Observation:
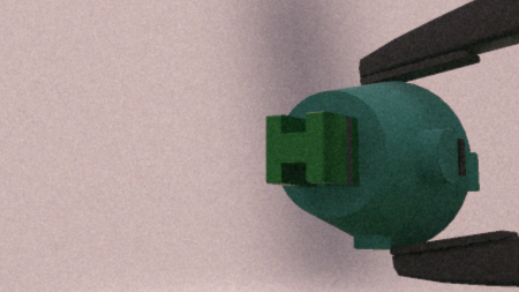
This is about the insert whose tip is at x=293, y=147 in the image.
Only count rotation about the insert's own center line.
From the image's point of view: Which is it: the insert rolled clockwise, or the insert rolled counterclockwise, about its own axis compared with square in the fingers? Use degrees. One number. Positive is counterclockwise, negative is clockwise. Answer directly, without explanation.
-9
